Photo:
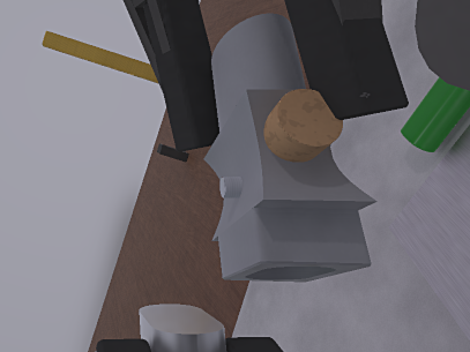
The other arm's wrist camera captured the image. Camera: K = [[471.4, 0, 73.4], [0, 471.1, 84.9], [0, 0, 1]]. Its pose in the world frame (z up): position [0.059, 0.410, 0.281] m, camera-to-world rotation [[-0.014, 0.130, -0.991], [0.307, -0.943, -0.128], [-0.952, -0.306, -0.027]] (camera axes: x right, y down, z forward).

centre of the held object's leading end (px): (287, 273)
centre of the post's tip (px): (177, 317)
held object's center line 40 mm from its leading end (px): (254, 79)
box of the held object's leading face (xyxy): [221, 262, 375, 282]
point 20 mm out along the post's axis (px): (167, 184)
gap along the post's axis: 4 mm
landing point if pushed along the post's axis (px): (290, 298)

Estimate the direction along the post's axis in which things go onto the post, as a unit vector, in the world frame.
[0.37, -0.87, -0.32]

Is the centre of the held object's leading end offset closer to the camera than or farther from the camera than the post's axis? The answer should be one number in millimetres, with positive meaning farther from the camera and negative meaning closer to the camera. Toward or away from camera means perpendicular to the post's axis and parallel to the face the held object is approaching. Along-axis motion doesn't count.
18

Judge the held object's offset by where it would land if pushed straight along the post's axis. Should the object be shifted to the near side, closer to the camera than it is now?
Yes

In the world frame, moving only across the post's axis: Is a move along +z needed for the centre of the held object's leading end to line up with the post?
yes

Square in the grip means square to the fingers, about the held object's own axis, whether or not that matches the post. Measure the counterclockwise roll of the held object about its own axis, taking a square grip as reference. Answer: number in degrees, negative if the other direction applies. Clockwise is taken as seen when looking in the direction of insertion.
-27

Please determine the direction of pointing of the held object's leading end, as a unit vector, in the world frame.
[0.57, -0.79, -0.23]

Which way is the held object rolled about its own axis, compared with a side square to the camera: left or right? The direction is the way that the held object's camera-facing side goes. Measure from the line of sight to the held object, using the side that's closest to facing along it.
right

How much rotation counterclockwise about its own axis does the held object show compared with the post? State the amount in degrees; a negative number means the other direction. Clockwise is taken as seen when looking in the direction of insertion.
-5

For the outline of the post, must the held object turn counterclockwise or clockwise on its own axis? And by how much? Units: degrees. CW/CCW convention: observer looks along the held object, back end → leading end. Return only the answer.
counterclockwise, 5 degrees

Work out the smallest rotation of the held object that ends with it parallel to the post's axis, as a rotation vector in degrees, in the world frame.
[3, 6, -12]

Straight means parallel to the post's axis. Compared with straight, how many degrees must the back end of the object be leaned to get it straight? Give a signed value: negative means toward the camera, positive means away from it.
-13°
